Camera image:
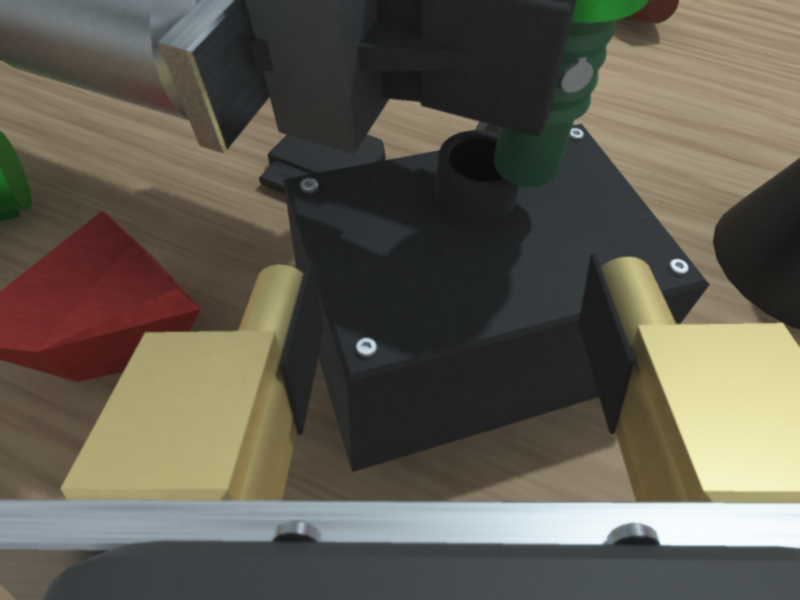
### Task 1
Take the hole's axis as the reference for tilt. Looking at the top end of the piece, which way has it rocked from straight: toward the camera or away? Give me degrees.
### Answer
Toward the camera, 2°

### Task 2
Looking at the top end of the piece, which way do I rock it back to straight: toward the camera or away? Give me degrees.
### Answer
Away from the camera, 2°

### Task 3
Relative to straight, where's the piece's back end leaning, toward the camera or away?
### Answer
It's leaning toward the camera.

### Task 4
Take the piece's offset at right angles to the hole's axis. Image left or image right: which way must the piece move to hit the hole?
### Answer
Image left

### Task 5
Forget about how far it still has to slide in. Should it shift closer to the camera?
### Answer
No

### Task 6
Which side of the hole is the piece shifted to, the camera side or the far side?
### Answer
The camera side, 0.6 mm.

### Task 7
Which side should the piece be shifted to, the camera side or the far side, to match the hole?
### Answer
The far side, 0.6 mm.
